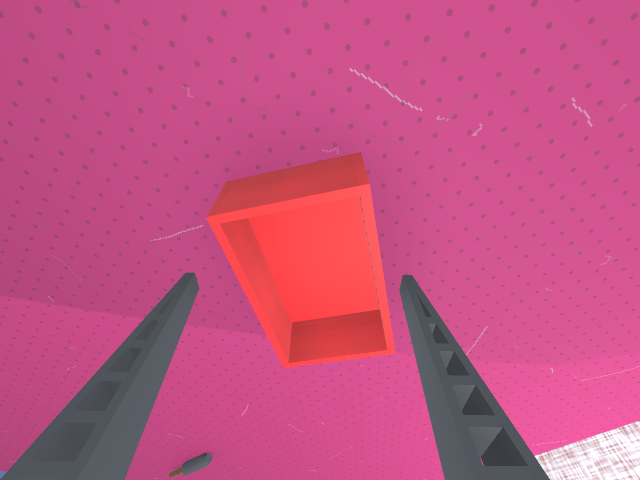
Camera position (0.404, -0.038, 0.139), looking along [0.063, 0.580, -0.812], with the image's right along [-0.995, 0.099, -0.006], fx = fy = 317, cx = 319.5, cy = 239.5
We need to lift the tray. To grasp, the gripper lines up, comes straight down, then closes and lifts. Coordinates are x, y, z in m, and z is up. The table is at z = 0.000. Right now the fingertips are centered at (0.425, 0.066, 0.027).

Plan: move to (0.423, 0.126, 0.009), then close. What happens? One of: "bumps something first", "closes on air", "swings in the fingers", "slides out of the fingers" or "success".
slides out of the fingers
